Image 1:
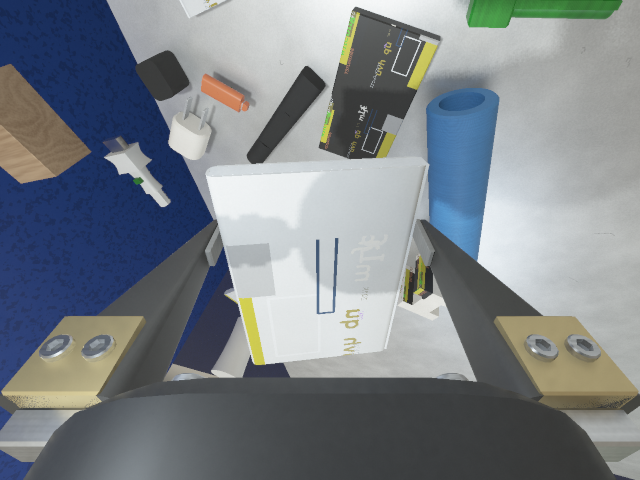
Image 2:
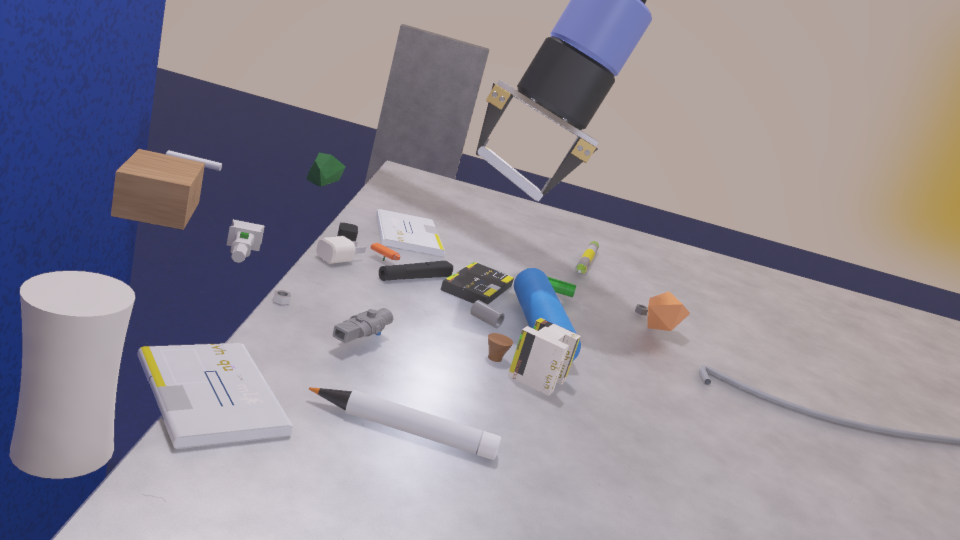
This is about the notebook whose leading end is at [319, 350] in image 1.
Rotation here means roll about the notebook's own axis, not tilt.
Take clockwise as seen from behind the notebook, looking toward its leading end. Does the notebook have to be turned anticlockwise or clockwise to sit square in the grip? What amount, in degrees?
7° clockwise
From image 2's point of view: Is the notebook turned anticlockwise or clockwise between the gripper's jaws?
Clockwise
